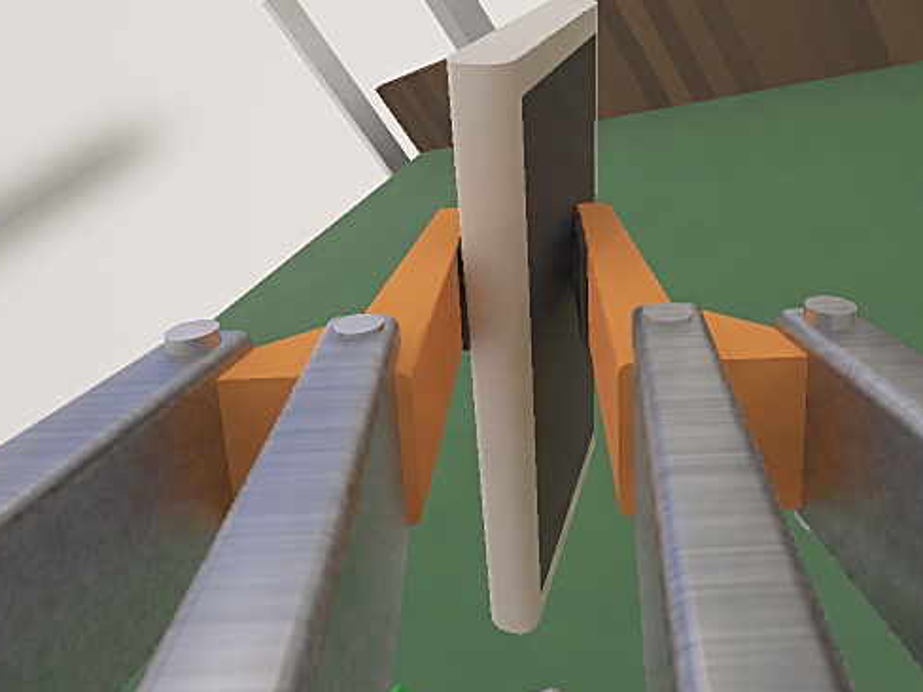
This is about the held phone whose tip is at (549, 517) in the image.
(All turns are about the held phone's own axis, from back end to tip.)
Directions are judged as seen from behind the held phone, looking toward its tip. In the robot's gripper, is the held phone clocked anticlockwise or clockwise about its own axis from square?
clockwise

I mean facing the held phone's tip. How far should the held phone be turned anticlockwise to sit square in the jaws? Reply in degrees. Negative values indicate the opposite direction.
-18
